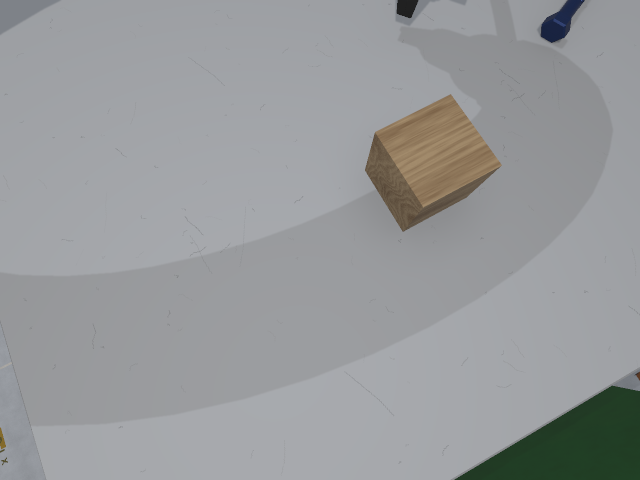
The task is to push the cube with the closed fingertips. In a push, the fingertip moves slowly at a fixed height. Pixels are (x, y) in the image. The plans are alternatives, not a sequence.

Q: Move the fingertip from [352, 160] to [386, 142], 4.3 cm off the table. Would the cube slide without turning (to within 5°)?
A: No.

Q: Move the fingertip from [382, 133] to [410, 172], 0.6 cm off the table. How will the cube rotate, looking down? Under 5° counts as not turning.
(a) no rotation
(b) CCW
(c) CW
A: a

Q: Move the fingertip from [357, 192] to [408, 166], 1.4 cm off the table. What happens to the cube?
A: It slides, and turns clockwise by about 20° (seen from above).
